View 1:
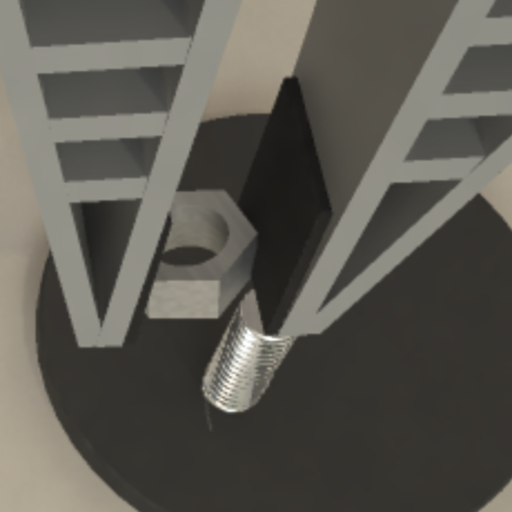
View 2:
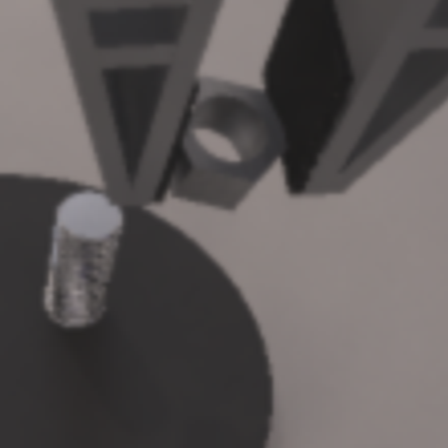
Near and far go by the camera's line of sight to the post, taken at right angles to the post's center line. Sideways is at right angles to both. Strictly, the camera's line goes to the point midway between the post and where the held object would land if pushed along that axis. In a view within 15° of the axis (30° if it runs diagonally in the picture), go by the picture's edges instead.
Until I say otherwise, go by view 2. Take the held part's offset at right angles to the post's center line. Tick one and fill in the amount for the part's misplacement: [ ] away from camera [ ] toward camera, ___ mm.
Away from camera, 3 mm
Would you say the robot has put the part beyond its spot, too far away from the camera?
Yes
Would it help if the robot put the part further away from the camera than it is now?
No
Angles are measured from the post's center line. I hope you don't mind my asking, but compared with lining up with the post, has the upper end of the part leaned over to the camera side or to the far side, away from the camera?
Camera side
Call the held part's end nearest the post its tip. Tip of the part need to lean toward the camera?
Yes
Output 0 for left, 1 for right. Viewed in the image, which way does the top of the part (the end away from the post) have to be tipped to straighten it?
0
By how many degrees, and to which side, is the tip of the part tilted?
14° to the left
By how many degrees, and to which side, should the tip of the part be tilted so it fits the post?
14° to the right
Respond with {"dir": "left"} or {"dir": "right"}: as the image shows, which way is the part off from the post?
{"dir": "right"}
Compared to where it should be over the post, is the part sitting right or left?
right
